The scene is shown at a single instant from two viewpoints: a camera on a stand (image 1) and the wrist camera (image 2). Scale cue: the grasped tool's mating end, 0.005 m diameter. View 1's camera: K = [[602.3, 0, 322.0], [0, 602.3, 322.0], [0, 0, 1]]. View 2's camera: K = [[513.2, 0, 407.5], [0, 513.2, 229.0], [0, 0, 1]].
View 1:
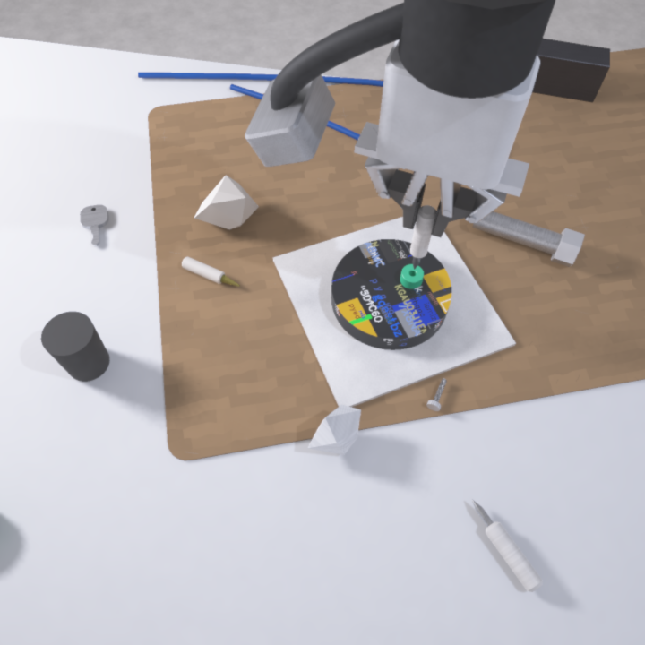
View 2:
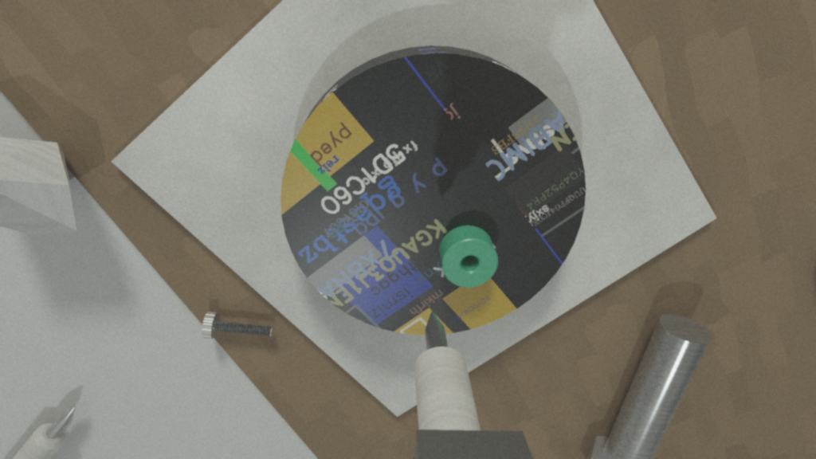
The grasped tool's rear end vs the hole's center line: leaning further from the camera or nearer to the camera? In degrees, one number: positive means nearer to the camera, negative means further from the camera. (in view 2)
0
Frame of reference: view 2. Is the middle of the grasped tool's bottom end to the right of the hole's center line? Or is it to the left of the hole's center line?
Left
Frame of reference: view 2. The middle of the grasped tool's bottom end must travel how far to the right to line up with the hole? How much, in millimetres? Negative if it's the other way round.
13
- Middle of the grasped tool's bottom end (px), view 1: (414, 269)
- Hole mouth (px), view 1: (412, 273)
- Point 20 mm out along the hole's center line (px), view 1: (416, 256)
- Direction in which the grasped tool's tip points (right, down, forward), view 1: [-0.01, 0.51, 0.86]
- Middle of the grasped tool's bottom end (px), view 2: (432, 312)
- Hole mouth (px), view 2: (470, 264)
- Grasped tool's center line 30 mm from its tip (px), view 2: (444, 399)
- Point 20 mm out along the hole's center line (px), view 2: (481, 302)
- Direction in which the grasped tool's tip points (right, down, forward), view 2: [-0.04, -0.44, 0.90]
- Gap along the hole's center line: 23 mm
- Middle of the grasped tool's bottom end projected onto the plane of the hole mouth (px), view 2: (425, 267)
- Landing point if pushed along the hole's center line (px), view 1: (410, 287)
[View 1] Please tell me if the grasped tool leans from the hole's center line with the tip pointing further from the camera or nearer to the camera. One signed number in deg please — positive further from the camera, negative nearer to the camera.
0
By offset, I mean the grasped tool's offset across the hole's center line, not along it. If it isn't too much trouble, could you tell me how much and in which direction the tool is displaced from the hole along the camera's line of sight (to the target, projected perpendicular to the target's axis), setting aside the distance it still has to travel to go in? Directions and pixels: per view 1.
13 mm toward the camera
